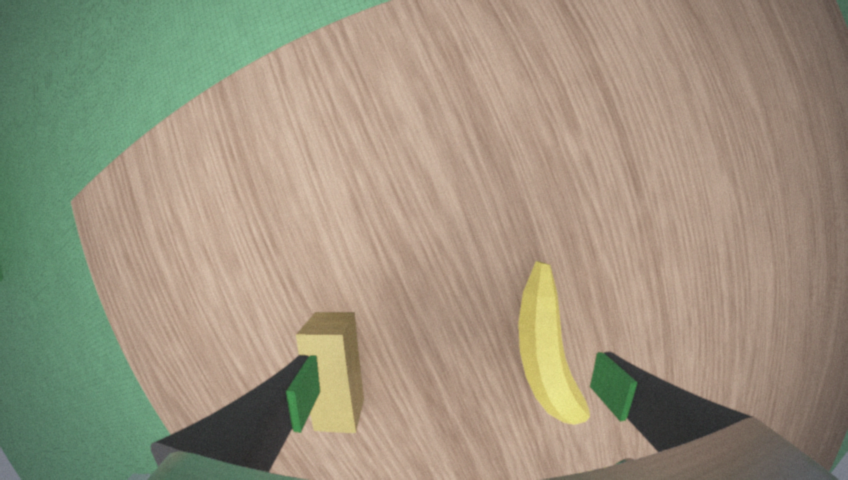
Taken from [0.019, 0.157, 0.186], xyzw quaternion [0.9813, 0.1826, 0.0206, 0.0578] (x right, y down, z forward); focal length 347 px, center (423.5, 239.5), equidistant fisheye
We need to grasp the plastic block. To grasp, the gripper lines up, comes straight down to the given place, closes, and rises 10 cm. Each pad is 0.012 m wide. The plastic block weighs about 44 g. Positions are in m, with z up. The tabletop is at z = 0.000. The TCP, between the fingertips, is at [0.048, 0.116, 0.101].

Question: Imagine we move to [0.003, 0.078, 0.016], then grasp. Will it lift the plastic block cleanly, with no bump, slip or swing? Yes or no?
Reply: Yes

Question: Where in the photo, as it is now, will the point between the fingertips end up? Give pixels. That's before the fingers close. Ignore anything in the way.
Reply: [336, 329]

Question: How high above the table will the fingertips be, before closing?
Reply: 0.016 m
